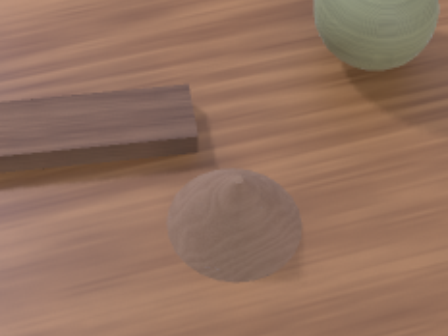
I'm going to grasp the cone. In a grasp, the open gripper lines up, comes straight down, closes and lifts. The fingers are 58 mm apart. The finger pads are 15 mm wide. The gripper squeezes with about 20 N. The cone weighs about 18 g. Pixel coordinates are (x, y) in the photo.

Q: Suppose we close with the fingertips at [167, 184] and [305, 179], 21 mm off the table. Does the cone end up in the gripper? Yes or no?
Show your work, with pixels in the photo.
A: Way in: clear.
The fingers overlap it by 12 mm from their tips.
They meet a corner or a slope.
That's too steep for friction to hold.
Answer: No
